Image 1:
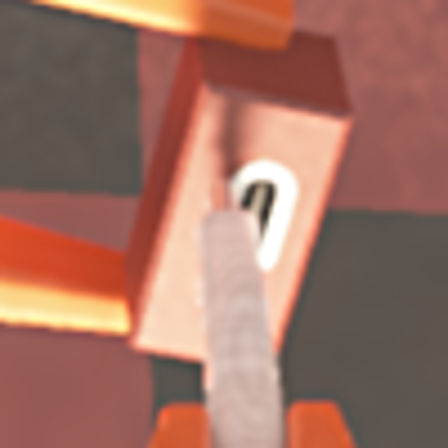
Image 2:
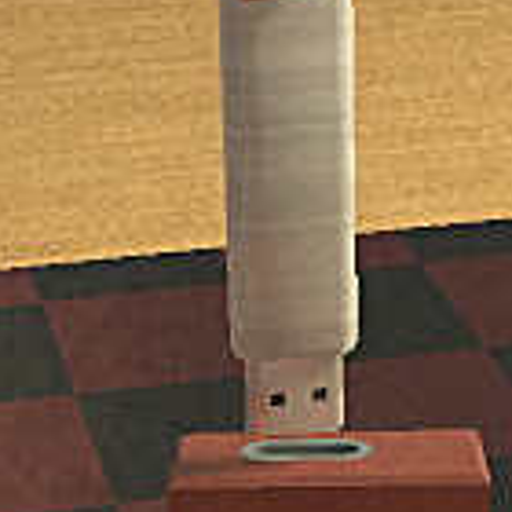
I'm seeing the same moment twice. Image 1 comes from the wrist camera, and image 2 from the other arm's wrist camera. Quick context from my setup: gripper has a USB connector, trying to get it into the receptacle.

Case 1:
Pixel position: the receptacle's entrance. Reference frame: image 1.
[253, 220]
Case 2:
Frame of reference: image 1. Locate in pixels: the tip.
[224, 220]
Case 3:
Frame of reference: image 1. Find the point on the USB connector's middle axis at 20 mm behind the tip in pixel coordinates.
[237, 342]
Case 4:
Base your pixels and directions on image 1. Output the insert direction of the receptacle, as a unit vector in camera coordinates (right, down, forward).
[-0.03, -0.52, 0.85]
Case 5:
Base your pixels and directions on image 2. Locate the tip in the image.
[295, 430]
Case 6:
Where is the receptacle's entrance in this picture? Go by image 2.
[306, 450]
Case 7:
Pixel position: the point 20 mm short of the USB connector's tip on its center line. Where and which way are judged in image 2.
[289, 194]
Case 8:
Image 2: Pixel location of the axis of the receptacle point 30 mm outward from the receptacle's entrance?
[300, 97]
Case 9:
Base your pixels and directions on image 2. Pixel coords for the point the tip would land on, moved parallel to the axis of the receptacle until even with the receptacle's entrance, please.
[296, 461]
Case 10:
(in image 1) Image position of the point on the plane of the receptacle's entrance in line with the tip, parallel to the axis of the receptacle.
[222, 205]
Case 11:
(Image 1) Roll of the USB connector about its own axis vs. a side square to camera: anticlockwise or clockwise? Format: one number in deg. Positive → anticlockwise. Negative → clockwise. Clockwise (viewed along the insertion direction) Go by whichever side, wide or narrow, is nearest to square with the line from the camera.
-2
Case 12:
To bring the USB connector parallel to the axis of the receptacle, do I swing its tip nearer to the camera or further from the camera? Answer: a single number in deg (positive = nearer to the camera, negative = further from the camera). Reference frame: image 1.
1
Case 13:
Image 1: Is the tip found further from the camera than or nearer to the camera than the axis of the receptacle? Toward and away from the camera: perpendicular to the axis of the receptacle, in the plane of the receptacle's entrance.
Nearer
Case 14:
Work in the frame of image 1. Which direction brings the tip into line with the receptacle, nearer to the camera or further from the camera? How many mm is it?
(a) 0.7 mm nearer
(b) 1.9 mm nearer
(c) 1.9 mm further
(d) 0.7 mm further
c
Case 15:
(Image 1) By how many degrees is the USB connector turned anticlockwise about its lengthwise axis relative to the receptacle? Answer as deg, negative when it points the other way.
18
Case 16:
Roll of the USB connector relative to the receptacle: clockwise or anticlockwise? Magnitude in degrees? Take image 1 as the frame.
18 deg anticlockwise
